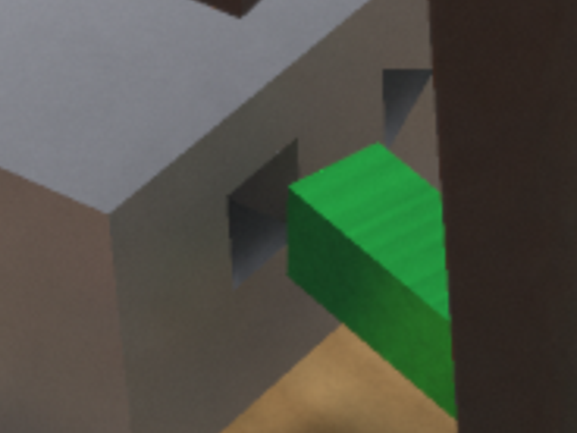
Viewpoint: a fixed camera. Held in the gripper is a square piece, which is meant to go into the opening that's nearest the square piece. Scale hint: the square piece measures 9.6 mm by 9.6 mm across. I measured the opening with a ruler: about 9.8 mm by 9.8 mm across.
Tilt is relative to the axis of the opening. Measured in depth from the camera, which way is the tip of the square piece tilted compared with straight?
Away from the camera
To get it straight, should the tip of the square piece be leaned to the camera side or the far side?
Lean it 8° to the camera side.
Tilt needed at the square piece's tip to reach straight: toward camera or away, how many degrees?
Toward, 8°
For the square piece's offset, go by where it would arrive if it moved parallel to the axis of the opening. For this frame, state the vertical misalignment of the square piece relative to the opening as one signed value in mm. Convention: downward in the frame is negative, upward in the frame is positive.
+2.7 mm
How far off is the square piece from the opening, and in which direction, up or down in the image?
2.7 mm up
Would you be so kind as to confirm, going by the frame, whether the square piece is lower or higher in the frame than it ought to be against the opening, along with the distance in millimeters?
Higher, 2.7 mm
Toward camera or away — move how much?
1.6 mm away from the camera.
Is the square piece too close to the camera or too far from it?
Too close
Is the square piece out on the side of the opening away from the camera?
No
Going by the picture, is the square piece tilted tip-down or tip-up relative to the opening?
tip-up
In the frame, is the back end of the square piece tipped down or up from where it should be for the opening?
down
